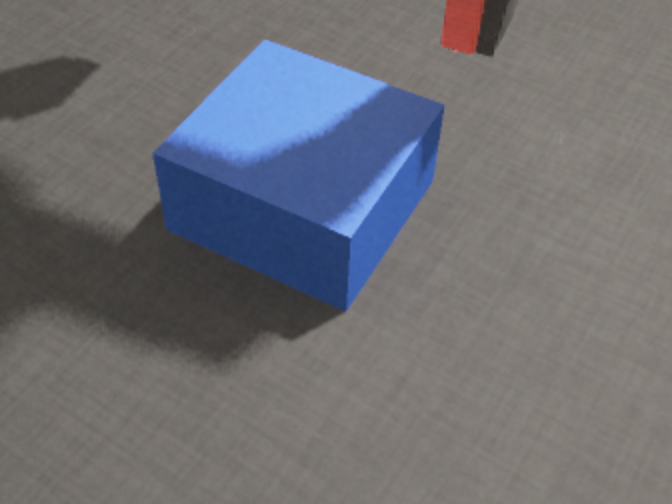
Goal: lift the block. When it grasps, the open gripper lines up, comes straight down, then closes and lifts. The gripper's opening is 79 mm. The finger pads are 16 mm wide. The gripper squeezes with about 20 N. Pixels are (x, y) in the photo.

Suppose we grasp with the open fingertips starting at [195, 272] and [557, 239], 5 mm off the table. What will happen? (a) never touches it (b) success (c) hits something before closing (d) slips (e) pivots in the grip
d
